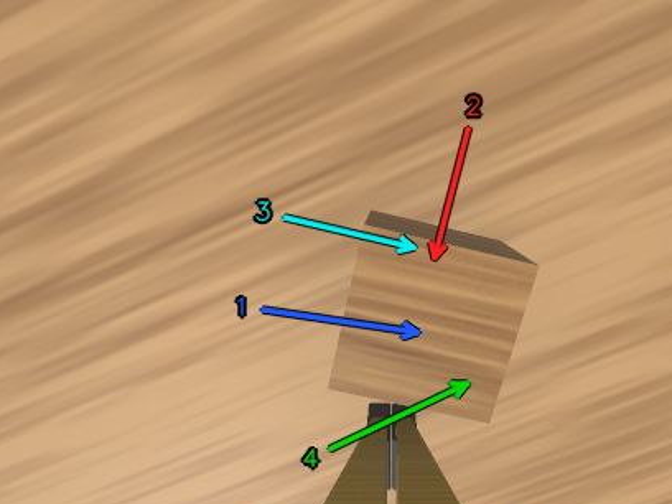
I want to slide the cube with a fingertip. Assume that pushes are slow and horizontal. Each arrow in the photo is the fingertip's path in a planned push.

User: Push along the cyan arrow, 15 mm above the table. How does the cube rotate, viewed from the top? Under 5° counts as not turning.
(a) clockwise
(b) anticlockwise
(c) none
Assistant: a

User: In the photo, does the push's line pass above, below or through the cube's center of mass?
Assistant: Above it

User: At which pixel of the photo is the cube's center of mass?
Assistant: [424, 305]

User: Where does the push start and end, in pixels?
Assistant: From [285, 217] to [413, 247]
